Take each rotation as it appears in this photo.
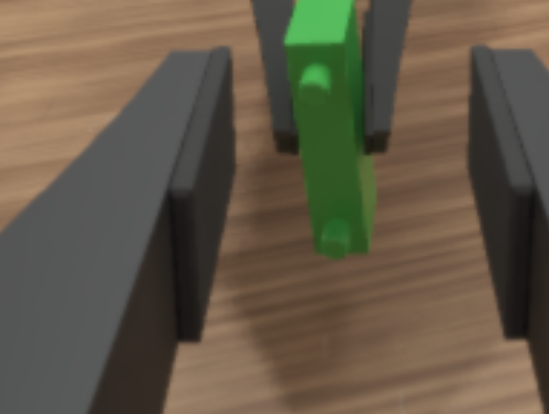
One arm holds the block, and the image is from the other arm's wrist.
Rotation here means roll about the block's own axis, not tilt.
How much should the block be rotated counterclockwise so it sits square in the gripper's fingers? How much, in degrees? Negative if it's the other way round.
-7
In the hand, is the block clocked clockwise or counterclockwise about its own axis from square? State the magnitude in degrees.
7° counterclockwise
